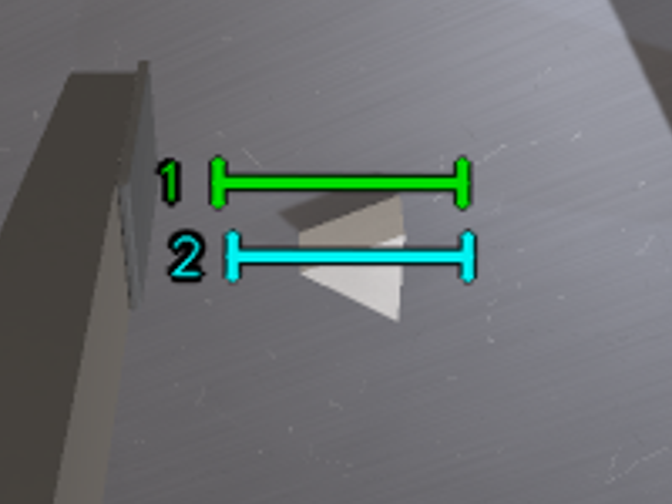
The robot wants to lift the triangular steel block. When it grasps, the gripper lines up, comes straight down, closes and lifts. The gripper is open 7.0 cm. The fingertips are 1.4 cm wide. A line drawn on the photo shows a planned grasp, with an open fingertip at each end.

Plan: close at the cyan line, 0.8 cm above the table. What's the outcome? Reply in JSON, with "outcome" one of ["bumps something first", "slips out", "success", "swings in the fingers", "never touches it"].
{"outcome": "success"}
